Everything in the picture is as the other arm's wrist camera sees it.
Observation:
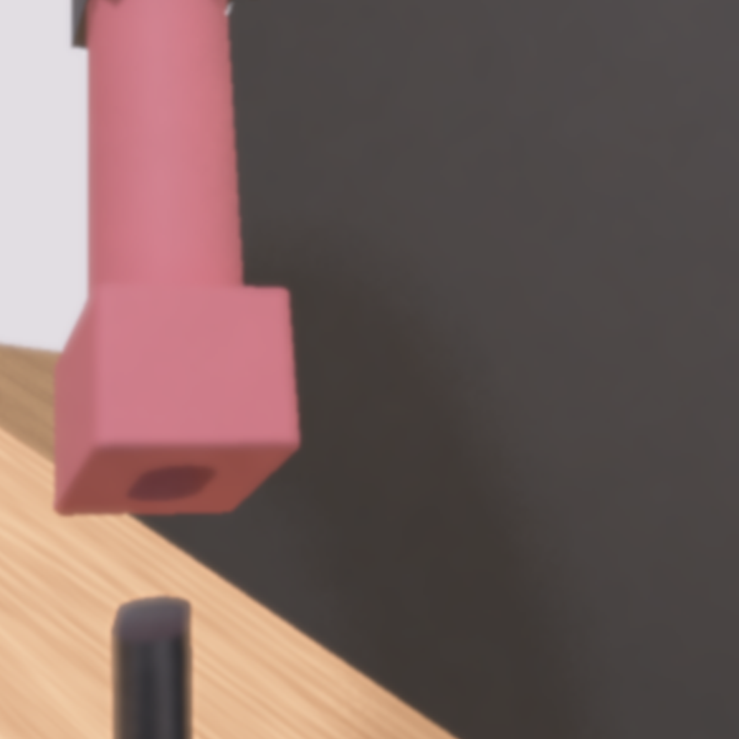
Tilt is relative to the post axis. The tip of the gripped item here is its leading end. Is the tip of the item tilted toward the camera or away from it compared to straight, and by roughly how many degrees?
Toward the camera, 25.5°

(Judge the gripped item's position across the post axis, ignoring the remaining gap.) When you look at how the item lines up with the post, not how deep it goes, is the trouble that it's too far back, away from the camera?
Yes

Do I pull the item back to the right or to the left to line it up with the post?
left
